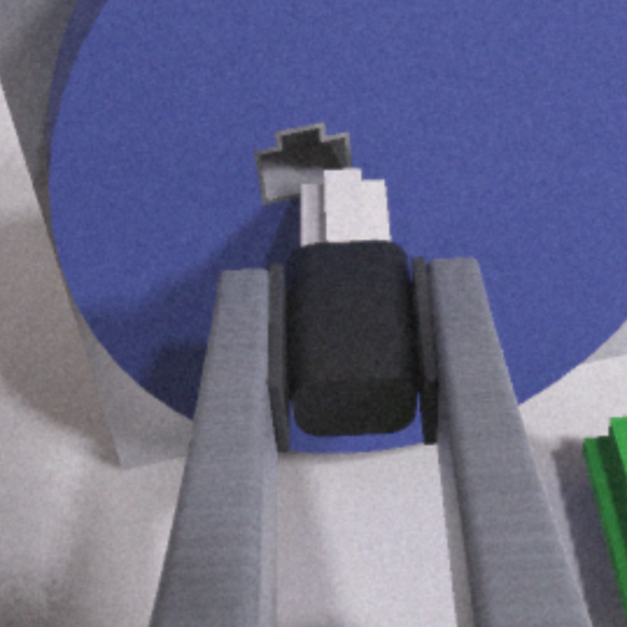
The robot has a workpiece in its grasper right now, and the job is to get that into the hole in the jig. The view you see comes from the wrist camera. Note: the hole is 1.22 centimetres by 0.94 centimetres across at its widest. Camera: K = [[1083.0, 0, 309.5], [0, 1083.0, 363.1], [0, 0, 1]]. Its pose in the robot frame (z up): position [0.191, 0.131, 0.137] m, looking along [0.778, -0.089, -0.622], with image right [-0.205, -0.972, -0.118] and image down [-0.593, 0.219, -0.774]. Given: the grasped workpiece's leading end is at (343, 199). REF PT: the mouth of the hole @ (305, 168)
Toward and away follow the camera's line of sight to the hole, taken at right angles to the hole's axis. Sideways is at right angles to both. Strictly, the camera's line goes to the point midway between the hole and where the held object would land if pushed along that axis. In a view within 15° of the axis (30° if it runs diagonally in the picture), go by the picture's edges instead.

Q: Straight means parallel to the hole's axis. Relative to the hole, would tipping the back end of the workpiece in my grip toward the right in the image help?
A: Yes
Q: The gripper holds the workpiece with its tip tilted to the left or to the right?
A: The tip is tilted to the right.
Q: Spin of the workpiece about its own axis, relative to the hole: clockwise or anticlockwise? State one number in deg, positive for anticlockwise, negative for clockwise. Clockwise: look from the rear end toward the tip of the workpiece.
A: -2
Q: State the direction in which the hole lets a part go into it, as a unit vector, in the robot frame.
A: [1.00, 0.00, 0.00]
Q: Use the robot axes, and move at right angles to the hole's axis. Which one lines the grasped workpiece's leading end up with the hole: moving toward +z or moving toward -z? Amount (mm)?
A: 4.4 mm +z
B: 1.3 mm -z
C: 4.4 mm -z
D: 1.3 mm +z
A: A
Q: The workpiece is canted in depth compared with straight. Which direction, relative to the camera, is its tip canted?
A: Toward the camera
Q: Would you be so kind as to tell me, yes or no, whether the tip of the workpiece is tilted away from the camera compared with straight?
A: No
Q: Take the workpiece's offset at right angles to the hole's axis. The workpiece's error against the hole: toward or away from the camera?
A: Away
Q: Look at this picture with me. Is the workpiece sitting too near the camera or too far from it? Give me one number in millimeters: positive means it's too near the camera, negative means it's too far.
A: -5.5 mm
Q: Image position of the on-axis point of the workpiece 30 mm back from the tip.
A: (351, 353)
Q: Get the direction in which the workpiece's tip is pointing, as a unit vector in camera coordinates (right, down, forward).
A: [-0.01, -0.73, 0.68]
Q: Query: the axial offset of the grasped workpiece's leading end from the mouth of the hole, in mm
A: 3.1 mm
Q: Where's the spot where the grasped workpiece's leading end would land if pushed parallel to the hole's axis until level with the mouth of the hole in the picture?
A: (339, 189)
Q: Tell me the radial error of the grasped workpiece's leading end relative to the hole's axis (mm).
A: 6.3 mm
